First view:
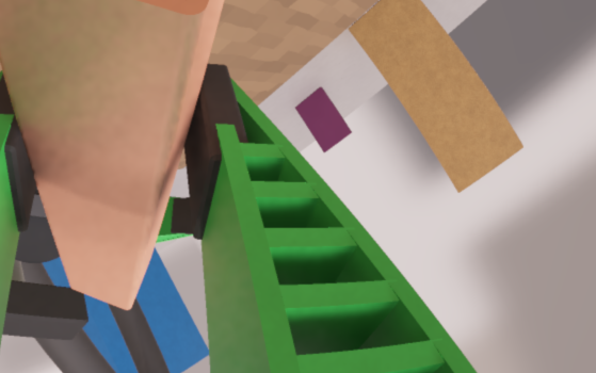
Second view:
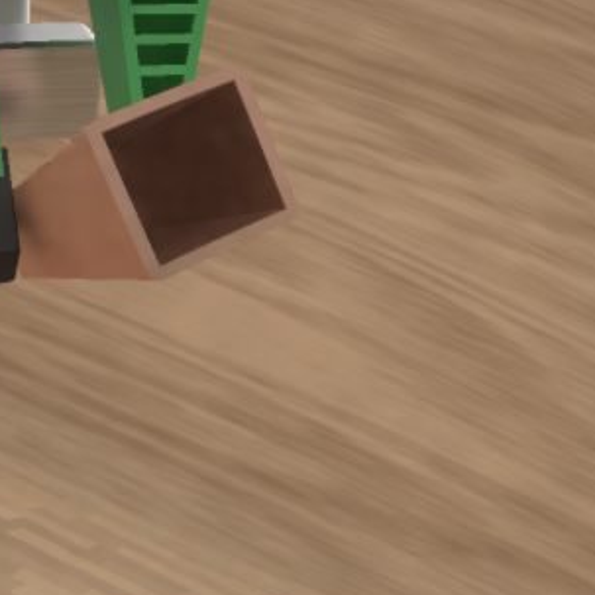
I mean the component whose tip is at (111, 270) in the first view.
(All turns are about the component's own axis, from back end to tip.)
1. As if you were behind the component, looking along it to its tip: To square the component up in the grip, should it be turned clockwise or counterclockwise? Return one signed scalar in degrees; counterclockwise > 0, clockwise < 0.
19

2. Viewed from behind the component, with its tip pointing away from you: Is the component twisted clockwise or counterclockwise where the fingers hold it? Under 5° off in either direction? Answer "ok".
clockwise

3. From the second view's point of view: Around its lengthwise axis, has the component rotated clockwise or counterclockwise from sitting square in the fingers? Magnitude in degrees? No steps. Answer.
counterclockwise, 19°

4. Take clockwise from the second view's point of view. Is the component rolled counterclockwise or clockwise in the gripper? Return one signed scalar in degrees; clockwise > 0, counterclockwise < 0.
-19
